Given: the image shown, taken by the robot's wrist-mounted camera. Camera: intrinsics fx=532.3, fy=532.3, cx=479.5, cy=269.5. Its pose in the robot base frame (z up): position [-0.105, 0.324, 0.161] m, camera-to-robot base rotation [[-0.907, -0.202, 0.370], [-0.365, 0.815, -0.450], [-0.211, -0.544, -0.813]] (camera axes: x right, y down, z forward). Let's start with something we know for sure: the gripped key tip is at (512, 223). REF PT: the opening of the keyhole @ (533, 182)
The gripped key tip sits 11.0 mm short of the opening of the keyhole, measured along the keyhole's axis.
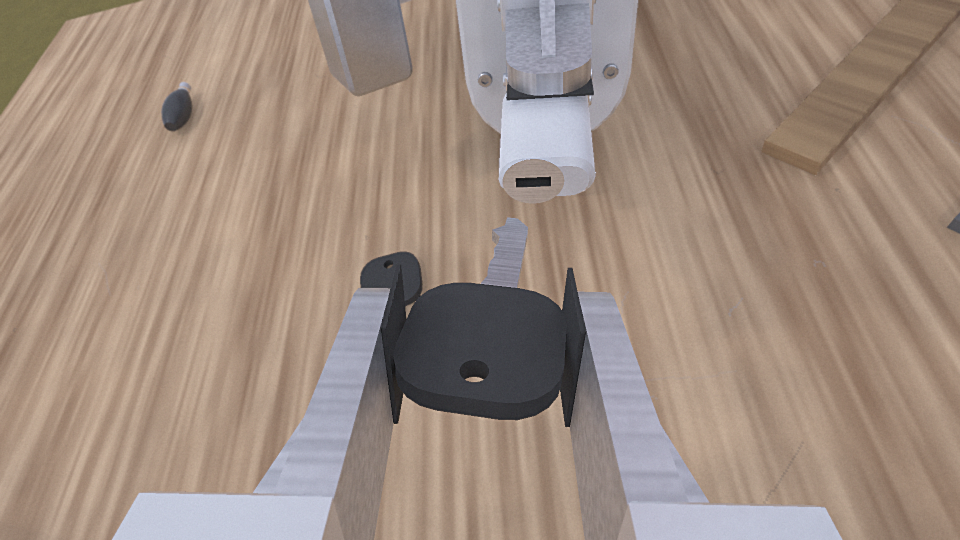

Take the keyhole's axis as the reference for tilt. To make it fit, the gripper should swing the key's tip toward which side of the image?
Left
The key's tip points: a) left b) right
b
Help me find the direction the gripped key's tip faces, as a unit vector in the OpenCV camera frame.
[0.17, -0.58, 0.80]
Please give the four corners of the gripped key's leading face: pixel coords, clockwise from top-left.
(507, 217), (517, 218), (516, 228), (506, 227)
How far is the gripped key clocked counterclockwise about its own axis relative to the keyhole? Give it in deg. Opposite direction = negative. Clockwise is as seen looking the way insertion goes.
-5
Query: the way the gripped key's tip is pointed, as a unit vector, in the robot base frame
[0.26, -0.89, -0.37]
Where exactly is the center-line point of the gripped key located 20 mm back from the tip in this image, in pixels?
(497, 283)
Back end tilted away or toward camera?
toward
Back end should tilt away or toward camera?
away
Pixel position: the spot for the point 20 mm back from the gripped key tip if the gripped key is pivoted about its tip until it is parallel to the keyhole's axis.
(509, 308)
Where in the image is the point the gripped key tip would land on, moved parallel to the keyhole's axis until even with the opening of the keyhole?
(513, 183)
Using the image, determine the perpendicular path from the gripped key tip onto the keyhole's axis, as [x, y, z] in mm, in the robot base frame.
[-4.0, -1.4, -0.1]
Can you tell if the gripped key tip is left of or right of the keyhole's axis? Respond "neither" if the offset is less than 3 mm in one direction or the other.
left
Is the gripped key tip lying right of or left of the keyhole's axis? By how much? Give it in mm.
4 mm left
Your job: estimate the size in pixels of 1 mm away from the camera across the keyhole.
3.4
